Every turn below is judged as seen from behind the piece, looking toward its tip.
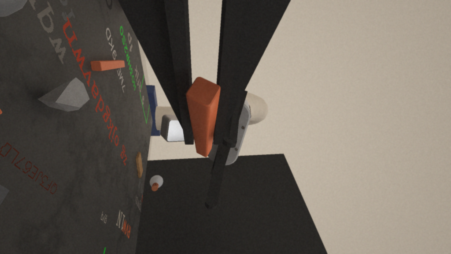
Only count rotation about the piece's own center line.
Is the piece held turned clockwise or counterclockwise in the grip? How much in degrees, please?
Clockwise, 27 degrees
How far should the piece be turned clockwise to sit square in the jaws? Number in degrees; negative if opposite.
-27
